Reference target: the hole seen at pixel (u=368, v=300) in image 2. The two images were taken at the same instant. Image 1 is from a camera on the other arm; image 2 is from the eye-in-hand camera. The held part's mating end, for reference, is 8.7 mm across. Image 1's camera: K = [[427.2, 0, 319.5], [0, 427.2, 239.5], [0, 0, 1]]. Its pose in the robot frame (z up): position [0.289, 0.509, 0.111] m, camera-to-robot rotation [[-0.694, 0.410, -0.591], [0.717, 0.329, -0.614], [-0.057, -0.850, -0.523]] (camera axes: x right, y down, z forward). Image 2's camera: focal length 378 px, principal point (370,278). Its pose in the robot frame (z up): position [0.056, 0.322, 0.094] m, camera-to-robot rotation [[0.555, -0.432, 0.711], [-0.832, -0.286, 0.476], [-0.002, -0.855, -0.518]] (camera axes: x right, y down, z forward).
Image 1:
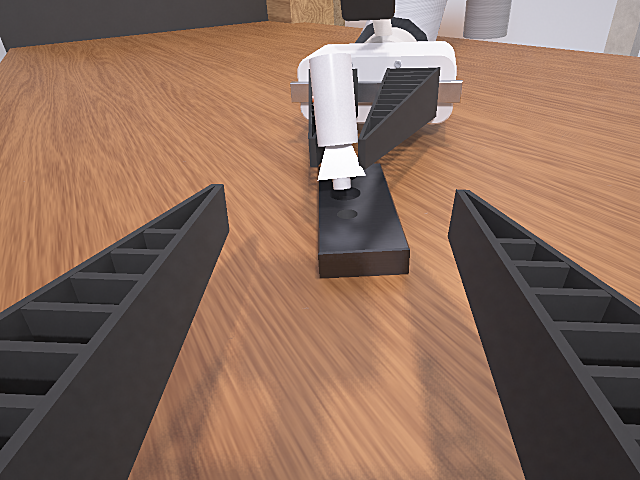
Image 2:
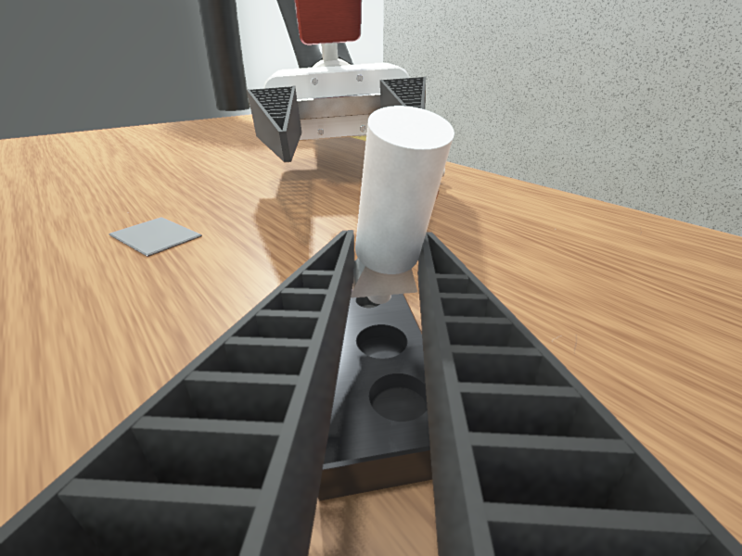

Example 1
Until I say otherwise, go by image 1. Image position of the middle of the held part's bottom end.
(342,188)
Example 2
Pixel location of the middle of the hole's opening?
(347,214)
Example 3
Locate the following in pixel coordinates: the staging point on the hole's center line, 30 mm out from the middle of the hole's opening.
(345,154)
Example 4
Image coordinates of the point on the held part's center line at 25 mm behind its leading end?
(337,136)
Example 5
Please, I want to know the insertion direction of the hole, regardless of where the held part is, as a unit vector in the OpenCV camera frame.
[0.06, 0.85, 0.52]
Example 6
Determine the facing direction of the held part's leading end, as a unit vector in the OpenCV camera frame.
[0.11, 0.97, 0.23]
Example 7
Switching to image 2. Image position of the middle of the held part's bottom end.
(378,294)
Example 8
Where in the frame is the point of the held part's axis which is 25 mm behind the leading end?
(389,241)
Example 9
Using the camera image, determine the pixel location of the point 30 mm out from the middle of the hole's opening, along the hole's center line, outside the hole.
(368,226)
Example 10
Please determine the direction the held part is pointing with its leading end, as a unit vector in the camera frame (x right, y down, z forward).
[-0.10, 0.66, 0.74]
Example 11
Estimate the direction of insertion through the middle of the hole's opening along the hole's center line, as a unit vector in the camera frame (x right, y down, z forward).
[0.00, 0.86, 0.52]
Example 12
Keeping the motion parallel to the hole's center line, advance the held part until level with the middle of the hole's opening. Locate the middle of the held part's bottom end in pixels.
(378,315)
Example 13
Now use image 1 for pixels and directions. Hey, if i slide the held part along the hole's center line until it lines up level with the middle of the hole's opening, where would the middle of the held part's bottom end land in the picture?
(342,204)
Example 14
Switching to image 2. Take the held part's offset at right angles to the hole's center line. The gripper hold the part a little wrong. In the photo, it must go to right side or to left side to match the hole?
Left side
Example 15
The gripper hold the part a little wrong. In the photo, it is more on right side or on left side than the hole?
Right side
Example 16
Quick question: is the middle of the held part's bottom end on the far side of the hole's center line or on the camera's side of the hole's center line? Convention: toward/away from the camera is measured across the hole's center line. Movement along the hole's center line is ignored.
camera's side
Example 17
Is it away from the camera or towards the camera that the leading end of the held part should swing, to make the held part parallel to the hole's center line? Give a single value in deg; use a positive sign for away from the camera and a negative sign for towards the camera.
-17.2
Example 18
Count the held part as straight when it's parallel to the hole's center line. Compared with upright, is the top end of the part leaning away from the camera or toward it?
toward
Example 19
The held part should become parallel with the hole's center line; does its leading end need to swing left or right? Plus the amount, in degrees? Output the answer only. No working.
right, 6.2 degrees
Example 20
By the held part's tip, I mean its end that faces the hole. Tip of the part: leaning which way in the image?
Left
